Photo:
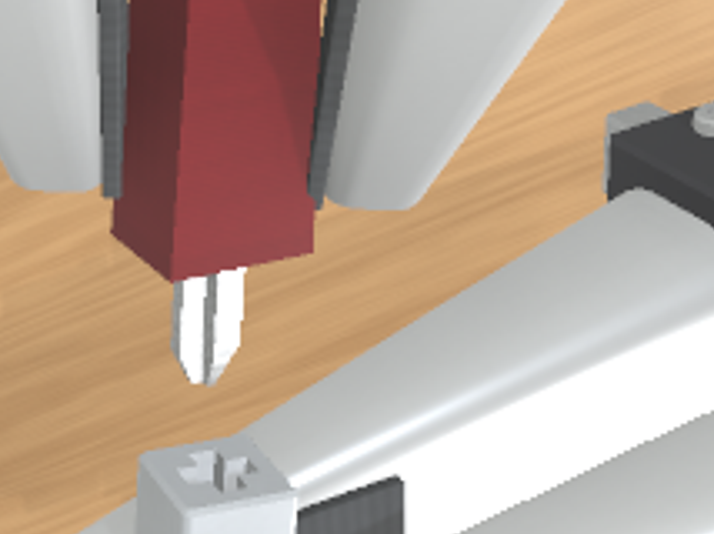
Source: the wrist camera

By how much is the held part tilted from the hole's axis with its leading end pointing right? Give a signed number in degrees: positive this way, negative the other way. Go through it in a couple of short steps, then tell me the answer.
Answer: Leading end at (203,379)
20 mm back along its center line: (218,112)
If it were straight, that would be at (221,112)
The difference has a component of 3.3 px left
At about 15.23 px/mm, that's 3.3 / 15.23 = 0.2 mm
Its back end leans asin(0.2 / 20) = 1° that way, so its leading end points right
So: 1
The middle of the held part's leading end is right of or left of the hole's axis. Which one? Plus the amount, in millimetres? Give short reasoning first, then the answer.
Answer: Leading end at (203,379), hole at (218,470)
Gap along the axis ≈ 4.8 mm
Pushed straight in, it lands at (199,436)
Its miss has a component of 21.1 px left
Scale that way ≈ 13.91 px/mm
Offset = 21.1 / 13.91 = 1.5 mm
So: left, 1.5 mm
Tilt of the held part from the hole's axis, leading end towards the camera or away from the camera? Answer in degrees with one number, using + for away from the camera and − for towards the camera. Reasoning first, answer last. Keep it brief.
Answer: If it were straight, the held part would be seen about 62° from end-on
It's seen about 61° from end-on
Its back end leans 62 - 61 = 1° towards the camera, so its leading end points away from the camera
So: 1
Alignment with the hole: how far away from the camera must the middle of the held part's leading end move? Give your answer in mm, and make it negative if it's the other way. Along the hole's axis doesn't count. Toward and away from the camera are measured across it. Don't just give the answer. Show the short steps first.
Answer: Leading end at (203,379), hole at (218,470)
Gap along the axis ≈ 4.8 mm
Pushed straight in, it lands at (199,436)
Its miss has a component of 32.9 px away from the camera
Scale that way ≈ 7.08 px/mm
Offset = 32.9 / 7.08 = 4.6 mm
So: -4.6
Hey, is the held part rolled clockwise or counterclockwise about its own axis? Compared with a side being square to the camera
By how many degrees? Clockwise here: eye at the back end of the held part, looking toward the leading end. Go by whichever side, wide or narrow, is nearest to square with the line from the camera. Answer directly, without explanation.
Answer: counterclockwise, 31°
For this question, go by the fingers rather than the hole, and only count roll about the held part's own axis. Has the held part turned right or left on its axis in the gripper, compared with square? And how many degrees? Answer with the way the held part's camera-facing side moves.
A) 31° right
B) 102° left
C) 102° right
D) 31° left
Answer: A
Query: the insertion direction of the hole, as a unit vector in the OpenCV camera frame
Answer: [-0.01, 0.85, 0.53]
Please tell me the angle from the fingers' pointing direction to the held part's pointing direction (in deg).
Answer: 33°
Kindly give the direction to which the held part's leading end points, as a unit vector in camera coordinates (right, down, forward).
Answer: [0.00, 0.85, 0.53]
